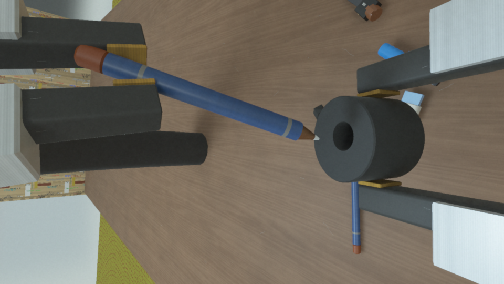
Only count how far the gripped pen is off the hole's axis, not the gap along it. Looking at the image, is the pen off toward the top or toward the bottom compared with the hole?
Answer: It's off toward the bottom of the image.

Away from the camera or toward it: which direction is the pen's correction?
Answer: Away from the camera.

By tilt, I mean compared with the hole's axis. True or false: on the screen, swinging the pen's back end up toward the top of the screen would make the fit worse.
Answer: True

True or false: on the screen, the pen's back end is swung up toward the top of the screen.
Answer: True

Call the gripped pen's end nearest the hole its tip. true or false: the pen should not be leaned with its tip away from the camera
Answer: false
